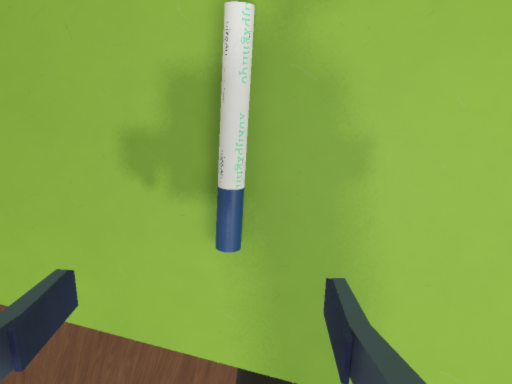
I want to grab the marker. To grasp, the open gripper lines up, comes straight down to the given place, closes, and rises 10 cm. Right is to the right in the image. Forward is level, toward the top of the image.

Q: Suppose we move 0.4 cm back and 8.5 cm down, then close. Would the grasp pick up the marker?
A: No.

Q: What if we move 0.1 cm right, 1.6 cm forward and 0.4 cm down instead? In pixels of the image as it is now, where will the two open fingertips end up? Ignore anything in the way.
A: (78, 243) and (326, 250)

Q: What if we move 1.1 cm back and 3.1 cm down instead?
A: (112, 275) and (313, 281)

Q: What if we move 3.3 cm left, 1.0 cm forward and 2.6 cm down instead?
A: (27, 235) and (239, 241)

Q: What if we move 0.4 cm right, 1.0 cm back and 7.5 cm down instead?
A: (149, 236) and (311, 241)

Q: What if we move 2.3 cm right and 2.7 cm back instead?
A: (143, 350) and (379, 358)
